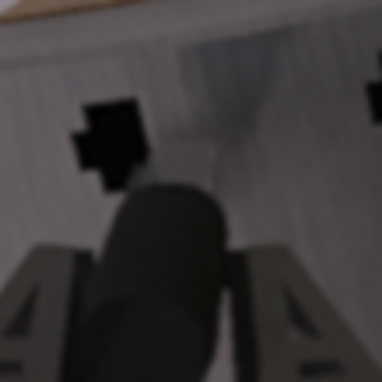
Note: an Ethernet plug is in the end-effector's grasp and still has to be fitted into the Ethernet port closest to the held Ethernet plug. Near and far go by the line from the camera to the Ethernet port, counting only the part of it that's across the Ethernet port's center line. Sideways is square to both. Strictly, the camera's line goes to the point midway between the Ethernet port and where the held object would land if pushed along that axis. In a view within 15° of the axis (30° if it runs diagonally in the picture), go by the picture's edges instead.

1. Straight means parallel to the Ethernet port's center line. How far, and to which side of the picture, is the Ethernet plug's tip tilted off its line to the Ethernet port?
4° to the left

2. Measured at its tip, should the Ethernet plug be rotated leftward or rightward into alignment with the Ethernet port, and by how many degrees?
Rightward, 4°

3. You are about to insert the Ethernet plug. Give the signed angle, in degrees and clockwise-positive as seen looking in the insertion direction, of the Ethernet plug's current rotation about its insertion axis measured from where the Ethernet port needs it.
+13°

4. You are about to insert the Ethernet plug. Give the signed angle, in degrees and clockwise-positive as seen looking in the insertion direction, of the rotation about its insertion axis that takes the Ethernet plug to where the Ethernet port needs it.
-13°

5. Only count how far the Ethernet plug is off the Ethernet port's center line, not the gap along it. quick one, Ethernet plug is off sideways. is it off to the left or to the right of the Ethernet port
to the right

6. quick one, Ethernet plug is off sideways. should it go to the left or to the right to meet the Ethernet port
to the left

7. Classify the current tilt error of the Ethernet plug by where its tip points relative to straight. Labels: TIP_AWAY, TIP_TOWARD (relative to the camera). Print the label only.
TIP_AWAY

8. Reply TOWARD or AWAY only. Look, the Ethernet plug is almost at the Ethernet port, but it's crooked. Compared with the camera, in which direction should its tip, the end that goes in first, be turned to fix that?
TOWARD

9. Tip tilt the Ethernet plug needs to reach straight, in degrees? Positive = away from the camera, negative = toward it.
-3°
